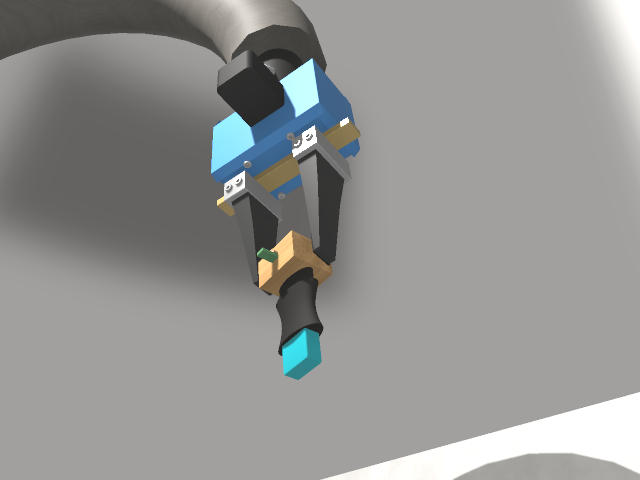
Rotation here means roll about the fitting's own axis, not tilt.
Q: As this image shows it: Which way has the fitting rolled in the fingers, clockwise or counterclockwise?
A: Counterclockwise

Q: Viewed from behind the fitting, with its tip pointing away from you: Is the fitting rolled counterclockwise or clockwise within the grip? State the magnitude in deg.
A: 16° clockwise

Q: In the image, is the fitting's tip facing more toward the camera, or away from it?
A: Toward
